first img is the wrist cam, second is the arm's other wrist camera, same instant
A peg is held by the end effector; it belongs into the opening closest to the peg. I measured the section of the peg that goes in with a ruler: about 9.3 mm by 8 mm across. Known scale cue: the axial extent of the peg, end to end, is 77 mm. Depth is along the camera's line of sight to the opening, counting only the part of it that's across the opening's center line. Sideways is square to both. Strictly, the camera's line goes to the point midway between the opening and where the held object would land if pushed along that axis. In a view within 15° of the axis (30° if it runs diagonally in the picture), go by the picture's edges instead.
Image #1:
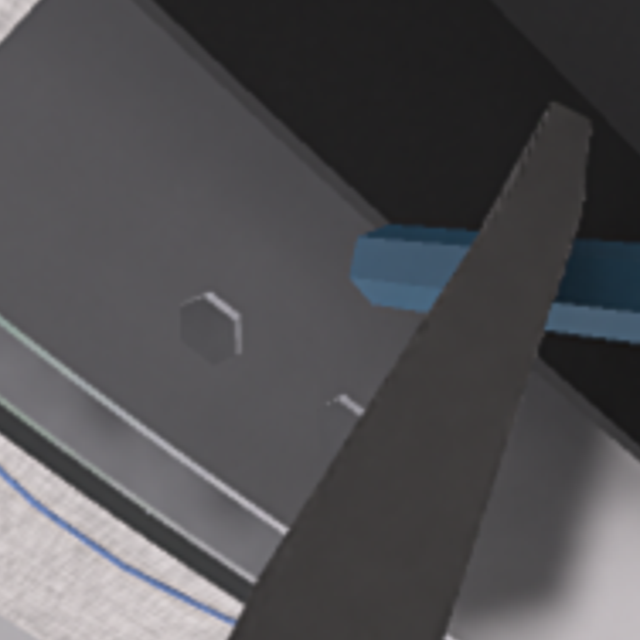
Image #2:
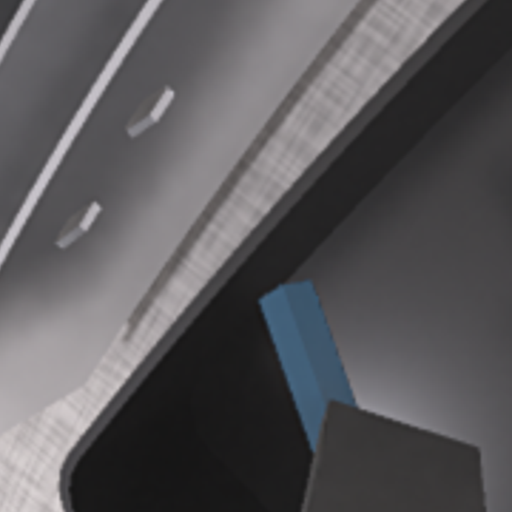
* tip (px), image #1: (378, 264)
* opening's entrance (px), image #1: (211, 328)
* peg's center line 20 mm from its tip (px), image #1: (501, 277)
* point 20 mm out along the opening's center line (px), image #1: (286, 269)
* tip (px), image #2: (287, 292)
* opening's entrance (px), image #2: (149, 111)
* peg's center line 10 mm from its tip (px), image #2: (309, 354)
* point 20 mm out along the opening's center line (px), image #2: (240, 193)
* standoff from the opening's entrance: 36.1 mm
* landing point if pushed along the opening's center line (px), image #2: (119, 139)
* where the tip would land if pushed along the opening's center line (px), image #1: (228, 372)

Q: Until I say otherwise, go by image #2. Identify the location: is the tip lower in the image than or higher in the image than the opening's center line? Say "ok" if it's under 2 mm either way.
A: lower

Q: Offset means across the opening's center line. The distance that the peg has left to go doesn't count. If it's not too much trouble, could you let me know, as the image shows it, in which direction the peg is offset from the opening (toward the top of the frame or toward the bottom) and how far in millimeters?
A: Toward the bottom of the frame, 6.2 mm

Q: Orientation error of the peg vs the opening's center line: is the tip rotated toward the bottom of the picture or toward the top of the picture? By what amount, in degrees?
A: 26 deg up

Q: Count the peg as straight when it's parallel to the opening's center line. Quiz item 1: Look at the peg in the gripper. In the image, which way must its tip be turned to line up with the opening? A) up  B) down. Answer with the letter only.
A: B

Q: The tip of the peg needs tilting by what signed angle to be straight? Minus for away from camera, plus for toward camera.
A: +10°

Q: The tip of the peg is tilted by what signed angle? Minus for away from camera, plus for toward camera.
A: -10°
